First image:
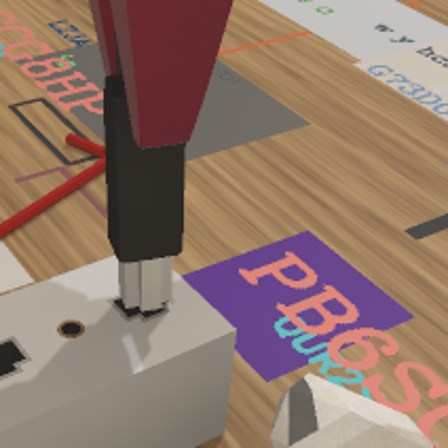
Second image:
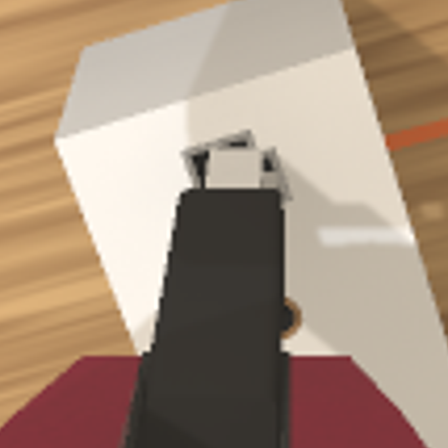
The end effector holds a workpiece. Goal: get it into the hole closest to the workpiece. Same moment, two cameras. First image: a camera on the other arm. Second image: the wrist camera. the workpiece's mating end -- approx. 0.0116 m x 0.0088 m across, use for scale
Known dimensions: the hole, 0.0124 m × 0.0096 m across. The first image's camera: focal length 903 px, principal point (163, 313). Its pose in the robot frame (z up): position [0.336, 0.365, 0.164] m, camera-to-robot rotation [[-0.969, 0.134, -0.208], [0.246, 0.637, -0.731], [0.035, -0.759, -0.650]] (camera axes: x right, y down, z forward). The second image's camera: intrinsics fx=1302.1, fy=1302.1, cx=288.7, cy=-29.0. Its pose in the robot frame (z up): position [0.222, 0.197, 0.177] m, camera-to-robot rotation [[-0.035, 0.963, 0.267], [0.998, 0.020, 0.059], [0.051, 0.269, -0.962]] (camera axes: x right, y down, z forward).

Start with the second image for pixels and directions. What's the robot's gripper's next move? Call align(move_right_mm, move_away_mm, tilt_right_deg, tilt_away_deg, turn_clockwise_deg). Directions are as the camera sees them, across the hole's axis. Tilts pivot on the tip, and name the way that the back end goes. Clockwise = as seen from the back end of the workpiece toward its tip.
align(-0.5, 0.7, 3, -1, -17)
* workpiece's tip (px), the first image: (145, 297)
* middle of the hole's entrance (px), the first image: (142, 301)
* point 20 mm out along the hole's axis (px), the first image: (143, 234)
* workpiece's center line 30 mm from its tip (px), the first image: (144, 190)
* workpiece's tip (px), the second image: (236, 189)
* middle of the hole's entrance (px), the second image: (232, 189)
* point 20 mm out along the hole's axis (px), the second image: (234, 264)
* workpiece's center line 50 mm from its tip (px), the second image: (215, 431)
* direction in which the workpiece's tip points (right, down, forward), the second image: [0.00, -0.28, 0.96]
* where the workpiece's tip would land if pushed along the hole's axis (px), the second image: (236, 184)
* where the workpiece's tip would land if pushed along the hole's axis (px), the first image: (145, 301)
